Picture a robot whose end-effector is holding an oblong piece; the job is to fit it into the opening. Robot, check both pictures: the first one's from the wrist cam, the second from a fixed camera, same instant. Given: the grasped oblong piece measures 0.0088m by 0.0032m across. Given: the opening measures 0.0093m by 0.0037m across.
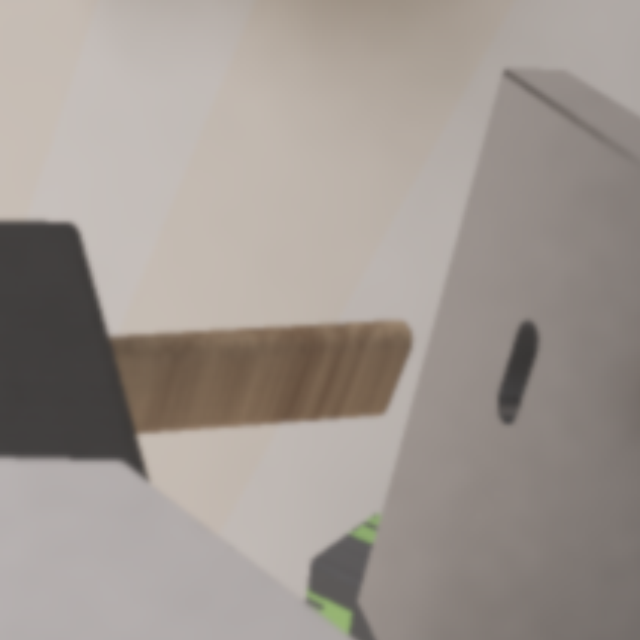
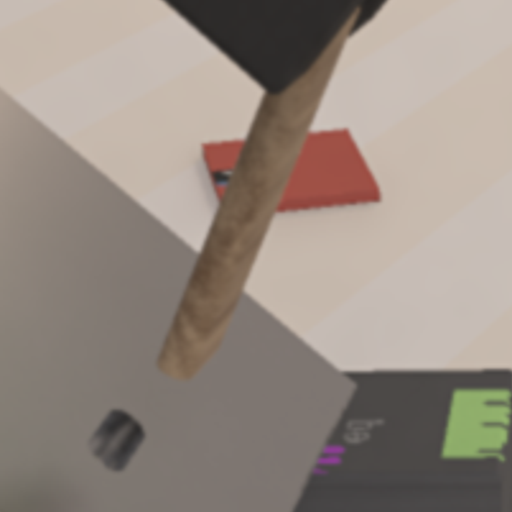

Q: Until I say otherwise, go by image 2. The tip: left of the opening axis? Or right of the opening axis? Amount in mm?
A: Left, 0.1 mm
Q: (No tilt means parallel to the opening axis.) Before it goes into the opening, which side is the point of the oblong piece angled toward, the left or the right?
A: It's angled toward the right.
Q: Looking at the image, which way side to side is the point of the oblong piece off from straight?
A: Right
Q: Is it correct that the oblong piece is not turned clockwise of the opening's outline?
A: No
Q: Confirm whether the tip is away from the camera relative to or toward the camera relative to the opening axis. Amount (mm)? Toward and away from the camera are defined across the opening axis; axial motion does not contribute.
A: Toward, 0.1 mm
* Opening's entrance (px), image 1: (517, 373)
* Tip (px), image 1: (388, 368)
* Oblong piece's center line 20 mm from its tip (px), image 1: (164, 383)
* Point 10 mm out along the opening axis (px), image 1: (392, 368)
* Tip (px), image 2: (188, 354)
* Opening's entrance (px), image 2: (117, 439)
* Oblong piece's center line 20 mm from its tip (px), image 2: (274, 142)
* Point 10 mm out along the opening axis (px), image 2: (187, 358)
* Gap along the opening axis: 10.4 mm
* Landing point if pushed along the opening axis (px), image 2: (115, 439)
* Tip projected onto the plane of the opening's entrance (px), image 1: (518, 373)
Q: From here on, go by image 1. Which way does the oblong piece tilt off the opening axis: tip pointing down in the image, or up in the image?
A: Up
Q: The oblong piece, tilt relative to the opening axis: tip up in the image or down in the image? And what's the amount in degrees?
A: Up, 5°
